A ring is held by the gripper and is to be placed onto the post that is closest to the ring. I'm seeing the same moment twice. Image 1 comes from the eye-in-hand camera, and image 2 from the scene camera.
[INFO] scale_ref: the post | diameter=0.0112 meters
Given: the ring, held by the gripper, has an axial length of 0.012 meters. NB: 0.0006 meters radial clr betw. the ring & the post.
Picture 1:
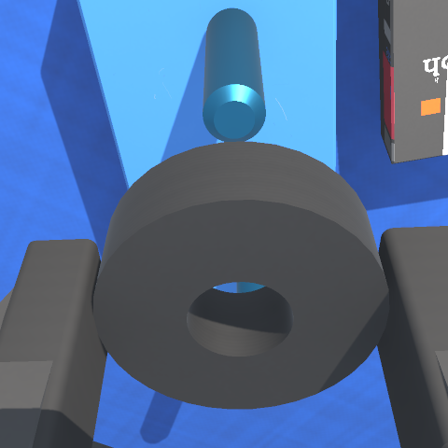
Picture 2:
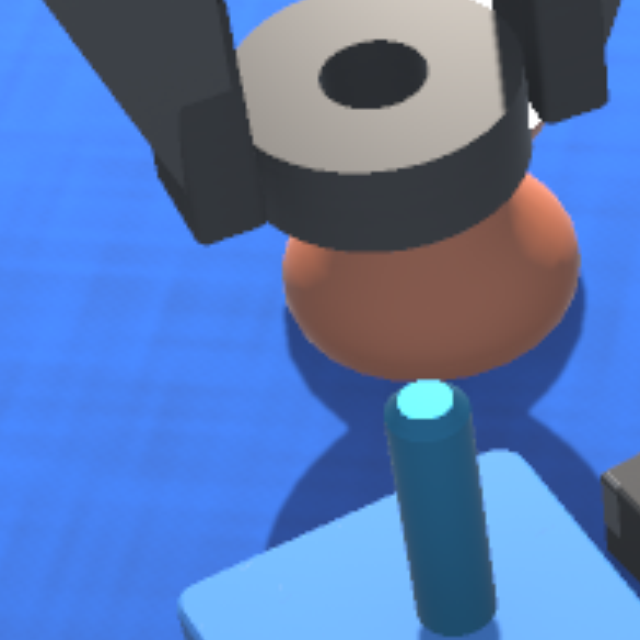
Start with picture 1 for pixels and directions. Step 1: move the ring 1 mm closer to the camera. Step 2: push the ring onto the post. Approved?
No. That move goes the wrong way. Move the ring 1 mm farther from the camera. Then guide it straight on.
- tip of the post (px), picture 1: [234, 120]
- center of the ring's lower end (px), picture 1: [238, 258]
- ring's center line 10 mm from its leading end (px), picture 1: [239, 312]
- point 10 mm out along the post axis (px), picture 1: [235, 150]
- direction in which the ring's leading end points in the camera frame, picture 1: [0.02, -0.69, 0.72]
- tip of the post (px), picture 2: [425, 399]
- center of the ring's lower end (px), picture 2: [386, 156]
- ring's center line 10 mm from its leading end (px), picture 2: [375, 85]
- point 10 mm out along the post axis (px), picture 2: [416, 340]
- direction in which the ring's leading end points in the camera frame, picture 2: [0.04, 0.61, 0.79]
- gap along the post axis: 38 mm
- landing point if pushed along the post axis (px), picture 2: [423, 397]
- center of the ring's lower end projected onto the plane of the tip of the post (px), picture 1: [233, 117]
